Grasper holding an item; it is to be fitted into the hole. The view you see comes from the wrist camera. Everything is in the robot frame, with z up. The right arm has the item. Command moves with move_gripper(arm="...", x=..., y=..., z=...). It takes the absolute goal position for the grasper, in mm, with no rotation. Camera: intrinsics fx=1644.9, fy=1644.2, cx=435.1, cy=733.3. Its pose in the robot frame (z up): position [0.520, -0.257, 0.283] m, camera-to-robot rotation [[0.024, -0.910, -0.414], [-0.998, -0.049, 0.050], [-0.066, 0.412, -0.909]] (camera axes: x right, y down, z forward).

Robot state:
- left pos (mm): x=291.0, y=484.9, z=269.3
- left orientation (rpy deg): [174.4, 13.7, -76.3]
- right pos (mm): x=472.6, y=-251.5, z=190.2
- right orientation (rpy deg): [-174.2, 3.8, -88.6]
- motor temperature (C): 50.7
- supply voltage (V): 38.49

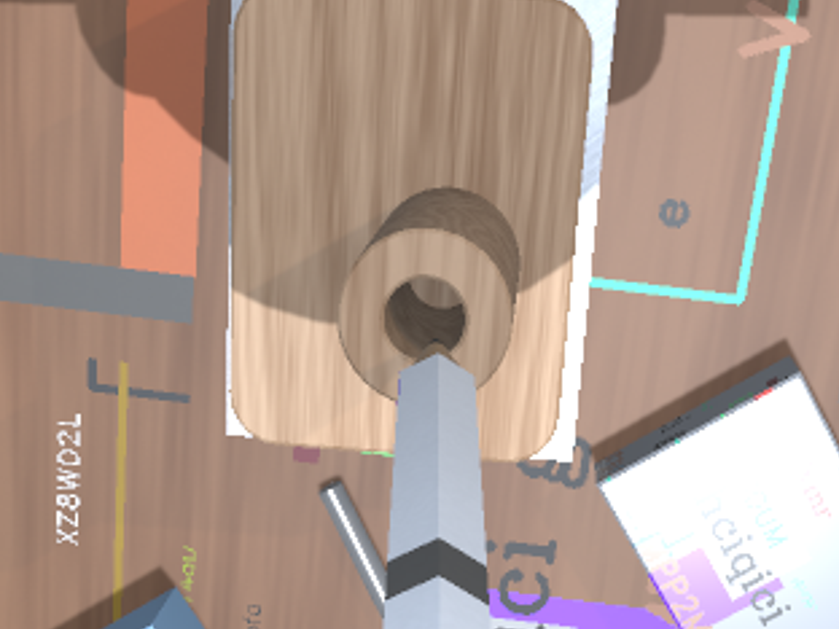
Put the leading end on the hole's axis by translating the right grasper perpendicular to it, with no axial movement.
move_gripper(arm="right", x=474.4, y=-249.9, z=190.2)

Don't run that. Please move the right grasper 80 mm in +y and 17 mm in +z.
move_gripper(arm="right", x=472.6, y=-171.5, z=207.2)
